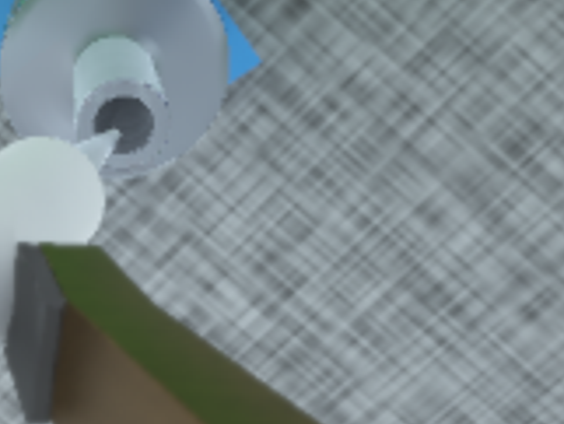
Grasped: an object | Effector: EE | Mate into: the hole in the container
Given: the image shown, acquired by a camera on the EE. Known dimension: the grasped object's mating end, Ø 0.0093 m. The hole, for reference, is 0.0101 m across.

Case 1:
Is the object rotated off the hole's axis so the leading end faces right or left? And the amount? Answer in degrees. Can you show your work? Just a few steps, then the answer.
Leading end at [114, 134]
50 mm back along its center line: [29, 208]
If it were straight, that would be at [129, 223]
The difference has a component of 100.1 px left
At about 7.9 px/mm, that's 100.1 / 7.9 = 12.7 mm
Its tail end leans asin(12.7 / 50) = 15° that way, so its leading end points right
Answer: Right, 15°
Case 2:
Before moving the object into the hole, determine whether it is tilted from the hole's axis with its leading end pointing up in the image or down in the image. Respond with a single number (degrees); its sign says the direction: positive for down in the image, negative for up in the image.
1
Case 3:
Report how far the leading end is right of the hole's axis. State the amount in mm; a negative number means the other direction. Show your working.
Leading end at [114, 134], hole at [123, 125]
Gap along the axis ≈ 8.7 mm
Pushed straight in, it lands at [112, 122]
Its miss has a component of 11.3 px left
Scale that way ≈ 6.07 px/mm
Offset = 11.3 / 6.07 = 1.9 mm
Answer: -1.9
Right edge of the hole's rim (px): [154, 126]
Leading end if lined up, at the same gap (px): [125, 137]
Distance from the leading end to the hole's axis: 1.9 mm
